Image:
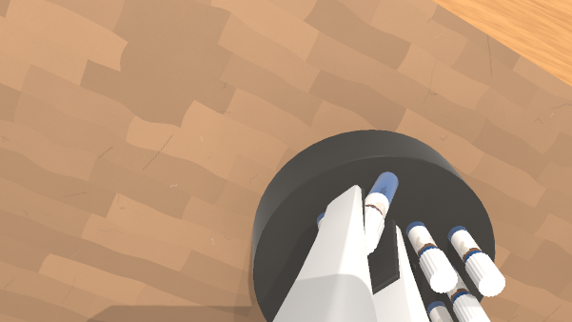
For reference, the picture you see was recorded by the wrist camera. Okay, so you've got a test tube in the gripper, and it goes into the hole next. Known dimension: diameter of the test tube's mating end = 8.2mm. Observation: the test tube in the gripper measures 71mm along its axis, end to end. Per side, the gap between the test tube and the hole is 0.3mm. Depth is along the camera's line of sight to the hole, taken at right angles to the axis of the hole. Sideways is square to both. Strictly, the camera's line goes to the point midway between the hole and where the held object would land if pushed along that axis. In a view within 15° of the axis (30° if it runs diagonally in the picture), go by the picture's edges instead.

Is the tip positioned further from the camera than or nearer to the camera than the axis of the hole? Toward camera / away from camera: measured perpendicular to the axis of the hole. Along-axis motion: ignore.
nearer

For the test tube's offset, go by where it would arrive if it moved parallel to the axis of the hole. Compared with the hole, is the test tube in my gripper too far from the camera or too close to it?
It's too close to the camera.

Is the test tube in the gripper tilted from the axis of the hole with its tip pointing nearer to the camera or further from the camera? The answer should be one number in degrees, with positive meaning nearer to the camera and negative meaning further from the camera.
-17.0

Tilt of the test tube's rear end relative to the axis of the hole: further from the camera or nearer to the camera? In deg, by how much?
17.0° nearer

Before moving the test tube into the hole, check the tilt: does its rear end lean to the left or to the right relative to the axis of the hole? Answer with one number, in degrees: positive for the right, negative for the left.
-12.3

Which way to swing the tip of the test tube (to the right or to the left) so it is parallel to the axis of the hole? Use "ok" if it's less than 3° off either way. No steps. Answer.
left
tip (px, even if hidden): (387, 181)
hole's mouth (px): (406, 269)
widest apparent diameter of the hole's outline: 21 px
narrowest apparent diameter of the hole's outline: 17 px
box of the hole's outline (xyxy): [396, 260, 415, 278]
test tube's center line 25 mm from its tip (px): (380, 197)
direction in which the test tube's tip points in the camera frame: [0.15, -0.27, 0.95]
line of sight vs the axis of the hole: 33.9°
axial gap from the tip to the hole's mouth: 5.5 mm
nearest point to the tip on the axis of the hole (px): (409, 276)
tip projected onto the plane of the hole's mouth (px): (385, 176)
